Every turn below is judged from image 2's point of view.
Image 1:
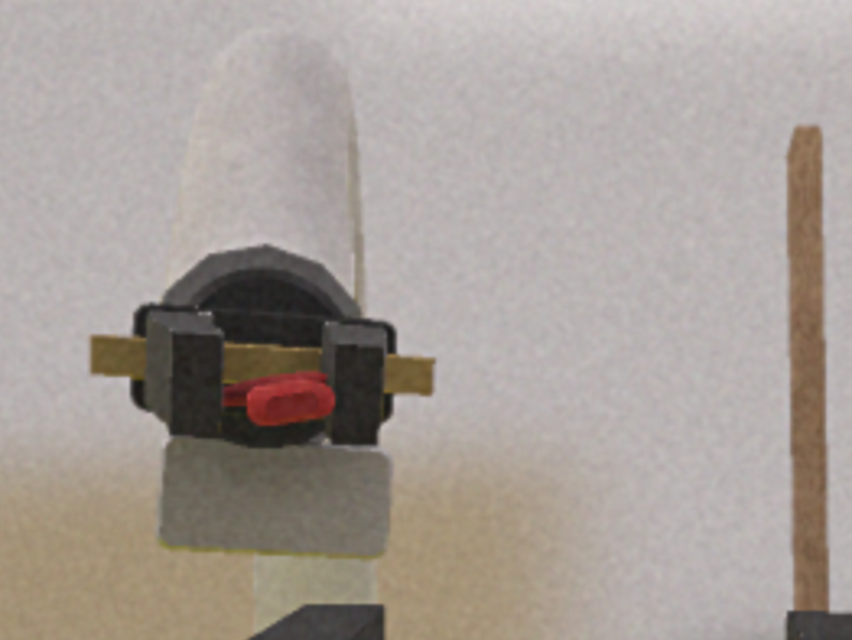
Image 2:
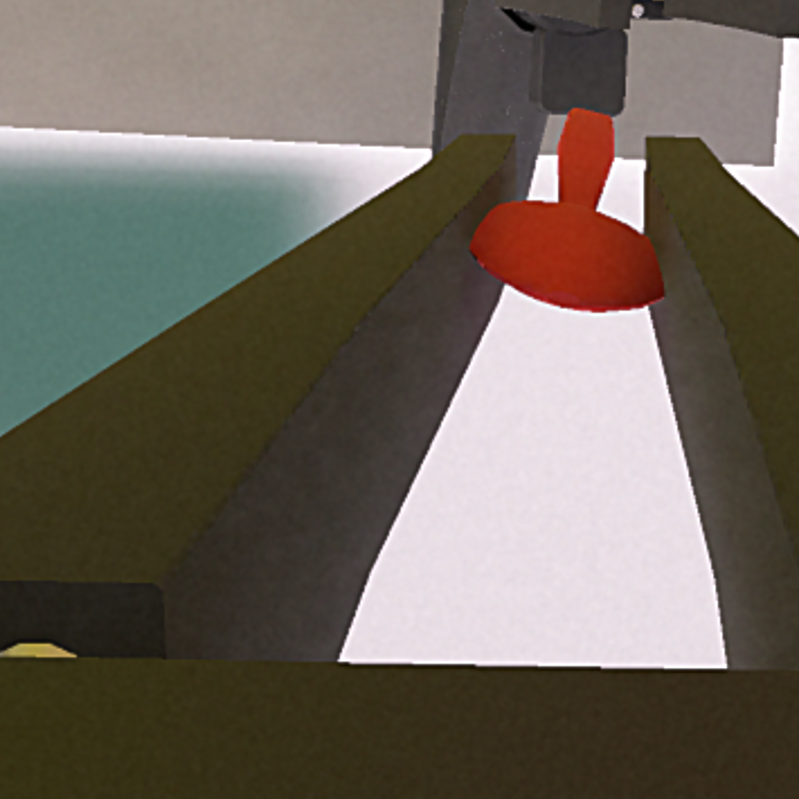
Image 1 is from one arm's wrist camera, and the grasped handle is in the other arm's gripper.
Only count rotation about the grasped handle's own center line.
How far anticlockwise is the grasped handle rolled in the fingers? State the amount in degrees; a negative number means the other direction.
-13
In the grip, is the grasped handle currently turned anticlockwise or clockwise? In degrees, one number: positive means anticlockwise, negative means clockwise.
-13
